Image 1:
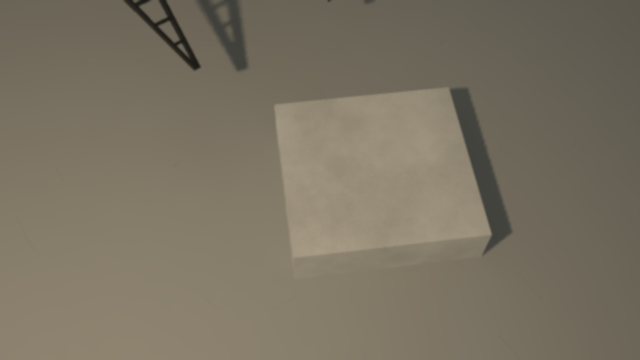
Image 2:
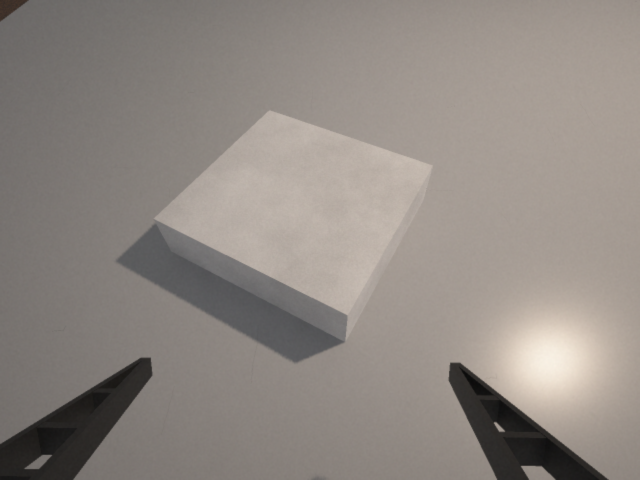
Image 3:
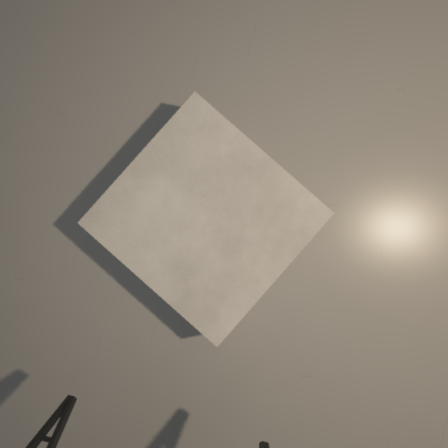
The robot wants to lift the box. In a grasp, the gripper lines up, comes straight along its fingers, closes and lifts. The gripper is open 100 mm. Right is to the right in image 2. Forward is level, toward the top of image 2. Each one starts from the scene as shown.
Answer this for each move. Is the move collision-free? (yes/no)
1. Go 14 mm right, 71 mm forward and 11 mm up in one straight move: yes
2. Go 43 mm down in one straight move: yes
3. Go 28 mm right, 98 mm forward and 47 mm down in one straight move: no
